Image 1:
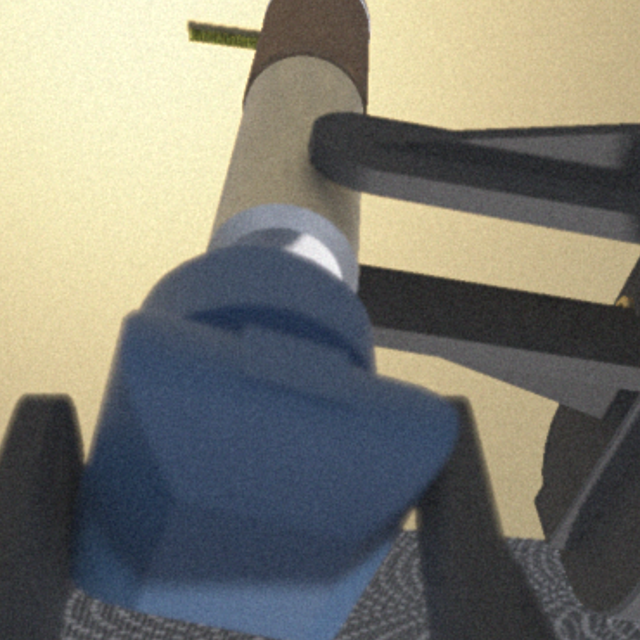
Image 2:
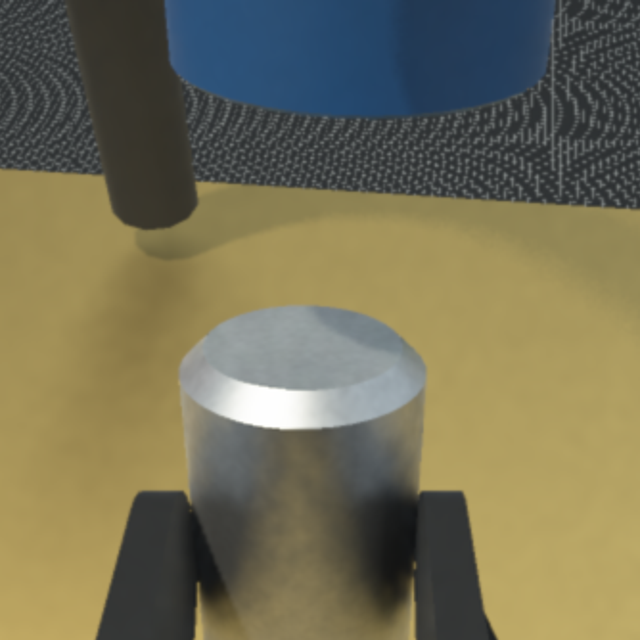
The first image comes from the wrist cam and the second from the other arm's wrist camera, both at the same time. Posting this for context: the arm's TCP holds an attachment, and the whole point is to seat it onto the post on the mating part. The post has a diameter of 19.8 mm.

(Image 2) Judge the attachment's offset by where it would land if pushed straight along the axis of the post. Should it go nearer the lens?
Yes
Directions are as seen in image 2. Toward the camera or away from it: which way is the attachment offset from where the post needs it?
Away
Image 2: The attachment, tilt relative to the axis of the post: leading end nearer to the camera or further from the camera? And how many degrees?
4° further
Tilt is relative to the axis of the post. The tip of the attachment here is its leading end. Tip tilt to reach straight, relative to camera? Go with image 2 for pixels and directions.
4° toward the camera.
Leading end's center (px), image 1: (254, 350)
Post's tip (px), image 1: (279, 284)
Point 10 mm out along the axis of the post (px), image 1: (272, 330)
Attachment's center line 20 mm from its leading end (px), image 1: (247, 481)
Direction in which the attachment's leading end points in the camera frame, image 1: [-0.02, -0.70, 0.71]
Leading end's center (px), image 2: (358, 59)
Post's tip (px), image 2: (302, 344)
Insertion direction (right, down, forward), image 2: [-0.01, 0.80, 0.60]
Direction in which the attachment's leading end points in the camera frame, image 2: [-0.02, 0.75, 0.66]
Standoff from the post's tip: 20.2 mm
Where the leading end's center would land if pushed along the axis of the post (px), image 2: (353, 335)
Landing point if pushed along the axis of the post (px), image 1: (270, 253)
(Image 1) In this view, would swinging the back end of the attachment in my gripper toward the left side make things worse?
No
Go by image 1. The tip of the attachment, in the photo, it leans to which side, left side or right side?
left
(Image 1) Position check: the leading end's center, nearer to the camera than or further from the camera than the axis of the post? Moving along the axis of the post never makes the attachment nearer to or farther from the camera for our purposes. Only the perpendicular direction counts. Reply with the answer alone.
Nearer
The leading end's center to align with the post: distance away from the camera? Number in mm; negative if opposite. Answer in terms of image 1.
+4.1
